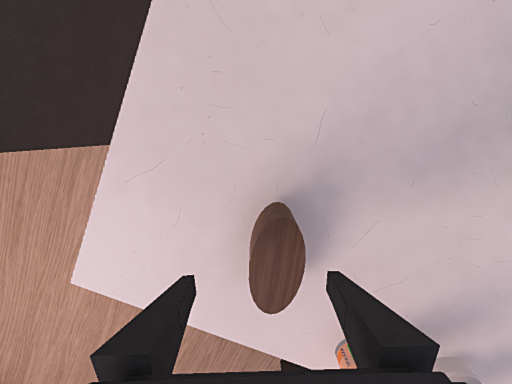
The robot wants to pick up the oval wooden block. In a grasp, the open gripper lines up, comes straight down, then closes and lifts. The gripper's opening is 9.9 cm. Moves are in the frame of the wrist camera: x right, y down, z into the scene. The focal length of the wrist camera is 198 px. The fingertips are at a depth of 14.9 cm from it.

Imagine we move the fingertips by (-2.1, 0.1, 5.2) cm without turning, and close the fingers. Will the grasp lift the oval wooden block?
No
